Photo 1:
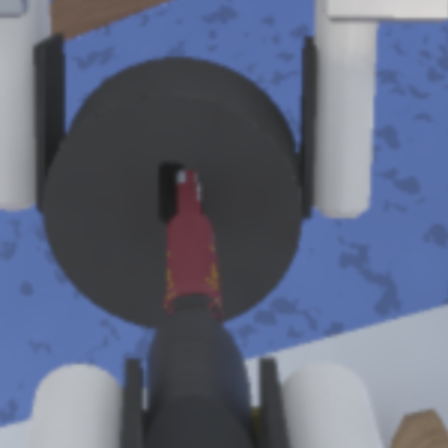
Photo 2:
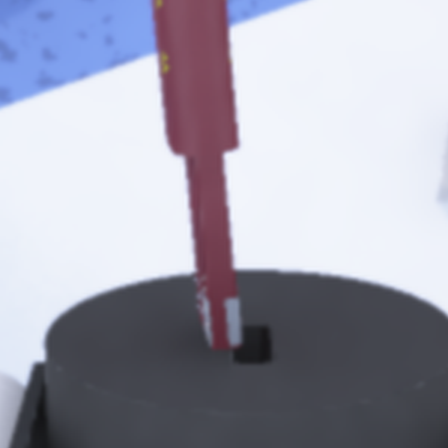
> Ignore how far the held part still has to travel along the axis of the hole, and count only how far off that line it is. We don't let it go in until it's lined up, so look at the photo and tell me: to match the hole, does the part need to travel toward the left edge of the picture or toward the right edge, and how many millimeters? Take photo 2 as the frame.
Toward the right edge, 3.4 mm
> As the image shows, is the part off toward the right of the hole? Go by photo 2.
No
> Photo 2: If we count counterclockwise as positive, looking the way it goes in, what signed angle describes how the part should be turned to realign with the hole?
-8°
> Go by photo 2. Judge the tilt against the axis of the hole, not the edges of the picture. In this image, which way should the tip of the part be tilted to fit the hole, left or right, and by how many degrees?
Left, 5 degrees
